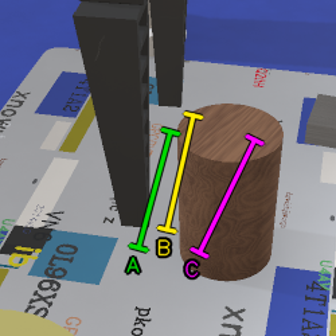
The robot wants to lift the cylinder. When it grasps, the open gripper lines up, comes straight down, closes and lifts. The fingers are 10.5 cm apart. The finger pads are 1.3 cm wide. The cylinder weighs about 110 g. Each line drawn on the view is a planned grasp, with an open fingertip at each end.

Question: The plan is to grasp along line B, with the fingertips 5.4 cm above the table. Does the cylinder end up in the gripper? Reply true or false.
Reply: false
